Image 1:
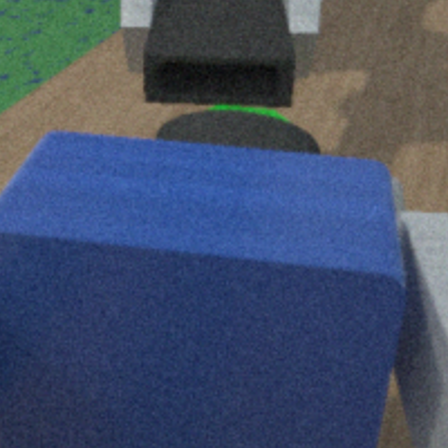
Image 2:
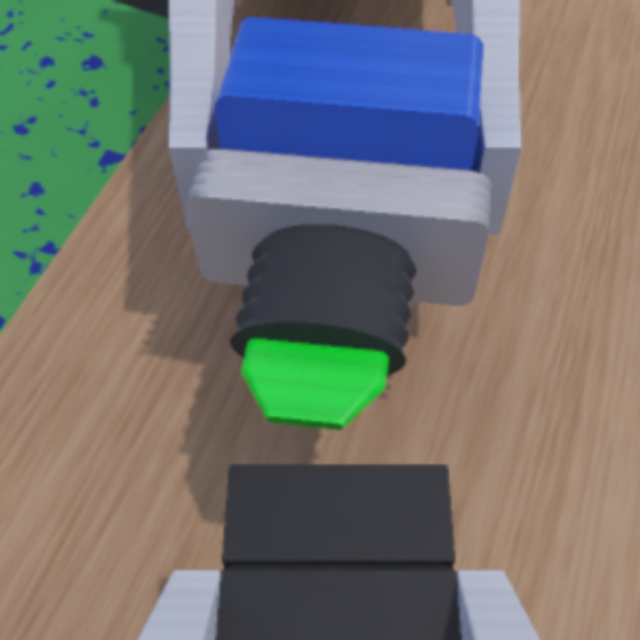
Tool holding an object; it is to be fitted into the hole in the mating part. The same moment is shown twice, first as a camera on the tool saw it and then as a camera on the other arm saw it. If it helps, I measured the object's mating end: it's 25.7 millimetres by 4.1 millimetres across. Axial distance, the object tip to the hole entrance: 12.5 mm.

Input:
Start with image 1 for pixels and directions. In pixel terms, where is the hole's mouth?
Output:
(218, 81)

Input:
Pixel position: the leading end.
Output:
(245, 111)

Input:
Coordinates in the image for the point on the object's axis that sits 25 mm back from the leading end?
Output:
(231, 170)

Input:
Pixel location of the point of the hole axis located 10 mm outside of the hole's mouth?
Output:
(218, 100)

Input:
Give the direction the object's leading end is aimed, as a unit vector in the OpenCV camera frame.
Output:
[0.14, -0.48, 0.87]

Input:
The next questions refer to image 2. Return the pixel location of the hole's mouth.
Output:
(338, 482)

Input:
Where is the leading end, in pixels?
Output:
(305, 423)

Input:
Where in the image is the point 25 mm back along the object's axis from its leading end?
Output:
(324, 312)

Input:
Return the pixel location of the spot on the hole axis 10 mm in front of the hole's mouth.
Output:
(338, 431)

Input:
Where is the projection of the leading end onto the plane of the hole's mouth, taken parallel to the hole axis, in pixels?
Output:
(303, 486)

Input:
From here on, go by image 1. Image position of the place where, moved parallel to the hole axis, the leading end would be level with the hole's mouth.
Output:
(244, 87)

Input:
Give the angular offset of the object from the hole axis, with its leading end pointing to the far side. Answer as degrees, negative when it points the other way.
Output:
1

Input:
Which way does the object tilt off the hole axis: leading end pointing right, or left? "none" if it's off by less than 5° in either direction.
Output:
Right

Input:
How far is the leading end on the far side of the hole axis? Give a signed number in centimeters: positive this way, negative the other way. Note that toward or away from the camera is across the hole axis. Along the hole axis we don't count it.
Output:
0.2
